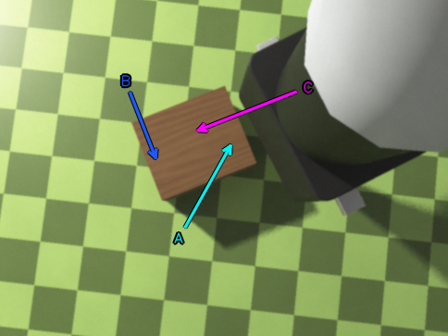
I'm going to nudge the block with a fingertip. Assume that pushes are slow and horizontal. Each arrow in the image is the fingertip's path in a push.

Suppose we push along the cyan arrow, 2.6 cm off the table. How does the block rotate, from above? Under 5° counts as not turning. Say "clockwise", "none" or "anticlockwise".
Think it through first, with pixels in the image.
The push goes from [185, 226] to [230, 145].
In the image, it goes mostly up.
The center of mass is at [194, 146].
The push's line passes right of the center of mass.
Pushing up, right of the center of mass, turns it counterclockwise.
Answer: anticlockwise
